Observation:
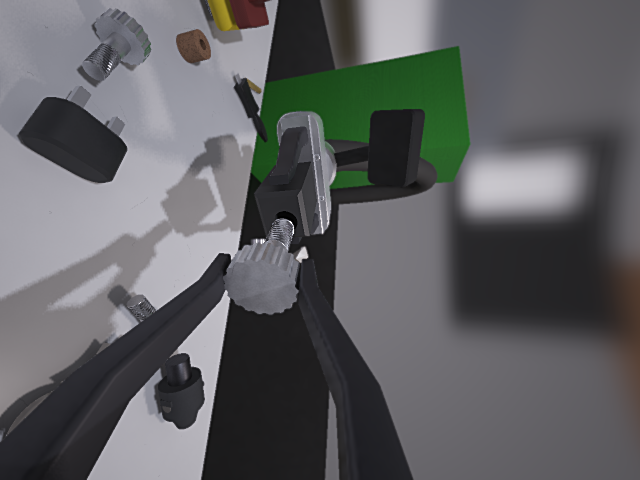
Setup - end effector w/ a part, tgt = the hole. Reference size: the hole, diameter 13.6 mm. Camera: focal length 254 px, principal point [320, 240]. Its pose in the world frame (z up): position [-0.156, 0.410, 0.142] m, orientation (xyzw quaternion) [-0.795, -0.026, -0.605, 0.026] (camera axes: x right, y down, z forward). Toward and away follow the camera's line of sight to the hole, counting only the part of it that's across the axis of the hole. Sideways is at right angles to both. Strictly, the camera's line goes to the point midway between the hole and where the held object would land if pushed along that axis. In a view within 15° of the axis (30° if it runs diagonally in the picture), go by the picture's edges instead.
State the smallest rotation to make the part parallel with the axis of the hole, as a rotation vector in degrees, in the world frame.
[0, 0, 0]
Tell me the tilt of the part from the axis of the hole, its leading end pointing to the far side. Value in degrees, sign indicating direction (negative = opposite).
-0.3
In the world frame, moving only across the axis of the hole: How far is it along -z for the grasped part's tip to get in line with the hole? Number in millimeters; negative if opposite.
1.5
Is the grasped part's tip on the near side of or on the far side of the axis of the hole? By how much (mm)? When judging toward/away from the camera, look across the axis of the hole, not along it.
near side, 2.9 mm
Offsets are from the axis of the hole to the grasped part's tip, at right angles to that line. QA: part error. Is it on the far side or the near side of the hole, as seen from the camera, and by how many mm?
Near side, 2.9 mm
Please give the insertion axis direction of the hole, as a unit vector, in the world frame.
[0.78, 0.61, -0.14]
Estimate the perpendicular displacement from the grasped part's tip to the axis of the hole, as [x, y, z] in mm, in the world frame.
[1.4, -2.1, -1.5]
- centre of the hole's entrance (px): [285, 221]
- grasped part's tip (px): [283, 227]
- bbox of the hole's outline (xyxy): [273, 211, 297, 232]
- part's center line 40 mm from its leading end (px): [263, 280]
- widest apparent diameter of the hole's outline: 24 px
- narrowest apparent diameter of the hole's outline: 20 px
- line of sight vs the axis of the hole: 31.9 degrees
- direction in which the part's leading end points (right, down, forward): [0.07, -0.56, 0.83]
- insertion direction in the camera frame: [0.08, -0.55, 0.83]
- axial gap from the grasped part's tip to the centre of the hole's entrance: 10.7 mm
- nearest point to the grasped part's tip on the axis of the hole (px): [281, 231]
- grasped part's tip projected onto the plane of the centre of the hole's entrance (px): [287, 217]
